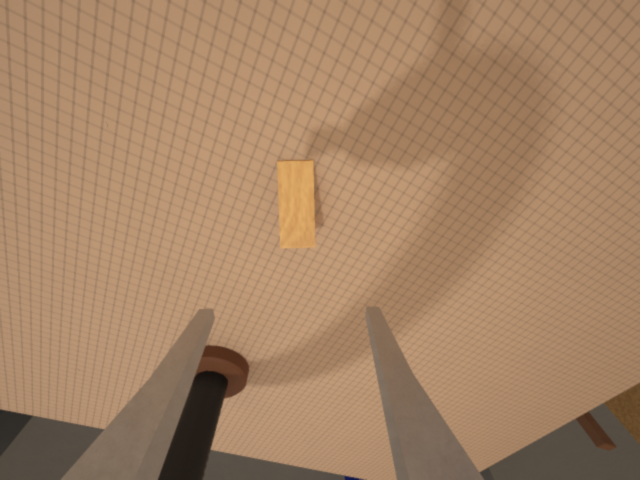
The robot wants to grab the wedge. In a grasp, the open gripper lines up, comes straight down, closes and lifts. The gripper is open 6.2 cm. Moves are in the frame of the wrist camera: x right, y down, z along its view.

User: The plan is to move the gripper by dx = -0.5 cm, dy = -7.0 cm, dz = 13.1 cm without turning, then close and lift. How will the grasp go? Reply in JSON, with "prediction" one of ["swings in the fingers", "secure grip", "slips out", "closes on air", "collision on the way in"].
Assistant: {"prediction": "secure grip"}

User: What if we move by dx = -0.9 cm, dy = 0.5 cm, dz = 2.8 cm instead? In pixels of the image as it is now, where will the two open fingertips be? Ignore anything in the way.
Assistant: (217, 307) and (340, 306)

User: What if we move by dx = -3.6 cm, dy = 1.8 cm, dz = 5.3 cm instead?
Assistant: (186, 320) and (291, 318)

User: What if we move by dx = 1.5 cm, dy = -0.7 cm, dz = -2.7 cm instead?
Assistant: (228, 313) and (425, 310)

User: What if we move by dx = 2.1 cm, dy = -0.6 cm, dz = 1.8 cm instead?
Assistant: (272, 289) and (403, 288)

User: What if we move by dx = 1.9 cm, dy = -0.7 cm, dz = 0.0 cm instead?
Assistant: (259, 295) and (410, 293)

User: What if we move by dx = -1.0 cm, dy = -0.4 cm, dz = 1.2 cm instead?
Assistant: (201, 298) and (340, 296)

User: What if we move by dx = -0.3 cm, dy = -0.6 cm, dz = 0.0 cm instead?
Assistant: (205, 298) and (357, 296)

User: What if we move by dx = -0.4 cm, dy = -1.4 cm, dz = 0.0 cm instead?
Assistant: (204, 279) and (356, 277)
